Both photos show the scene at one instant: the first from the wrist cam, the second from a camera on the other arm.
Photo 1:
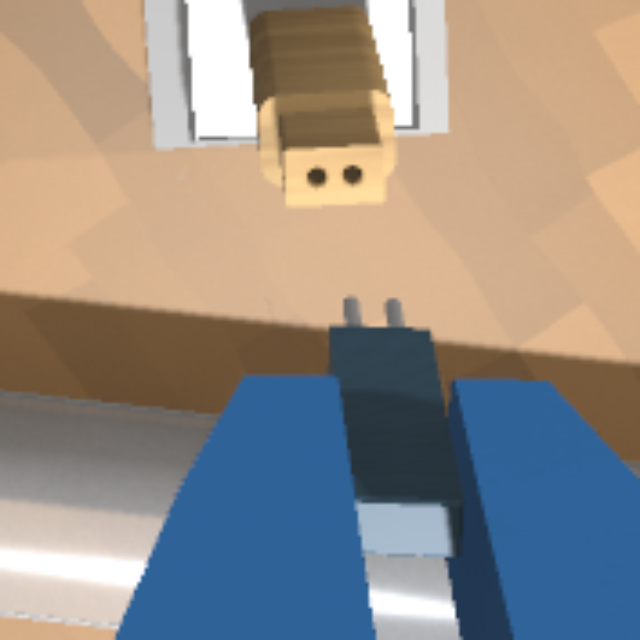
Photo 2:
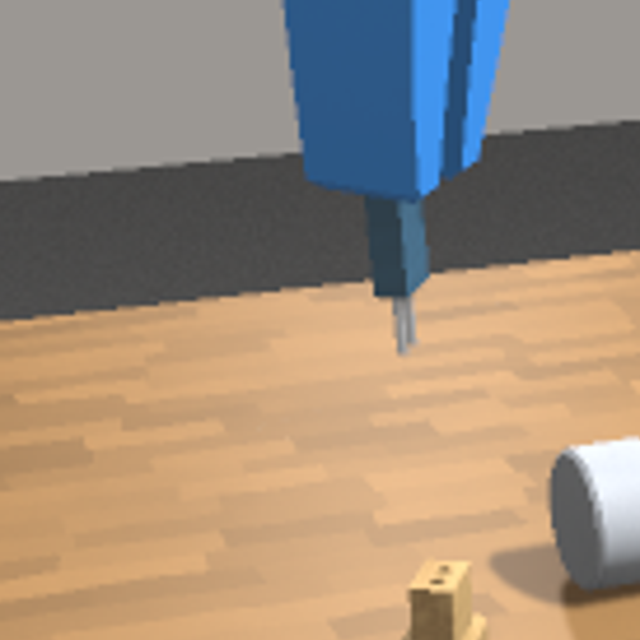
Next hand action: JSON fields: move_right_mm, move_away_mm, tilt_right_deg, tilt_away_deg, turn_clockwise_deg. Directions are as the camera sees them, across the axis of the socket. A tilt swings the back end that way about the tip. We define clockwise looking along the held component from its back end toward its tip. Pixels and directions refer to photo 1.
{"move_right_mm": -1.1, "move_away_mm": 2.9, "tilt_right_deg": 1, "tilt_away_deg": 2, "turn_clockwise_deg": -5}
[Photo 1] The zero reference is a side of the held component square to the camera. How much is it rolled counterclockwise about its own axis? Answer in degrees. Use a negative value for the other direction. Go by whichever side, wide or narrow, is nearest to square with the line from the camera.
-10
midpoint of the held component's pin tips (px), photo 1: (371, 304)
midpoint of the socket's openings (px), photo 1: (334, 176)
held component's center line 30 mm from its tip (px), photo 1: (400, 500)
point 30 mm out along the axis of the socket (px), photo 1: (363, 328)
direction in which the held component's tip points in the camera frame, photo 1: [0.07, -0.25, 0.96]
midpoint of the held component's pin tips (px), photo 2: (407, 349)
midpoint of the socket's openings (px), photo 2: (439, 575)
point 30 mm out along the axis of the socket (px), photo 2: (429, 363)
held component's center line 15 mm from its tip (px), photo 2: (396, 234)
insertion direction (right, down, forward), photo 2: [0.04, 0.89, 0.46]
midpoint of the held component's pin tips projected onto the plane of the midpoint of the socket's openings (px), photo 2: (419, 571)
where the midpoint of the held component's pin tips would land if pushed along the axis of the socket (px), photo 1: (340, 147)
